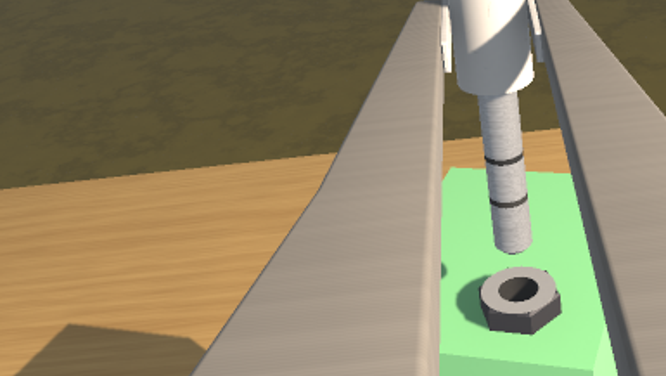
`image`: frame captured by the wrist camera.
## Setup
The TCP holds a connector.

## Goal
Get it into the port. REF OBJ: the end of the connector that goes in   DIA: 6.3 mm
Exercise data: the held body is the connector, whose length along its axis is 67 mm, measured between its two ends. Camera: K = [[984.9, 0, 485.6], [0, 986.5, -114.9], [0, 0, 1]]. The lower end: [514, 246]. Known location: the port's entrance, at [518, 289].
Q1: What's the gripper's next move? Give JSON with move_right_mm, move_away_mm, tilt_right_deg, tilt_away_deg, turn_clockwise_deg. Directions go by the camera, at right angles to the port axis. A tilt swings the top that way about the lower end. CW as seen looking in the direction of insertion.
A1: {"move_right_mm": 0.0, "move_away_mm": -0.1, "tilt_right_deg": 0, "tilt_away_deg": 0, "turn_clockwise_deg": 0}
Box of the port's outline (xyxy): [498, 276, 538, 302]
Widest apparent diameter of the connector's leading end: 27 px
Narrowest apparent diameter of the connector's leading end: 15 px
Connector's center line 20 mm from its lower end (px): [501, 136]
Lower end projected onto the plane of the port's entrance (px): [518, 289]
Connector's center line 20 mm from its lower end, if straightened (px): [502, 136]
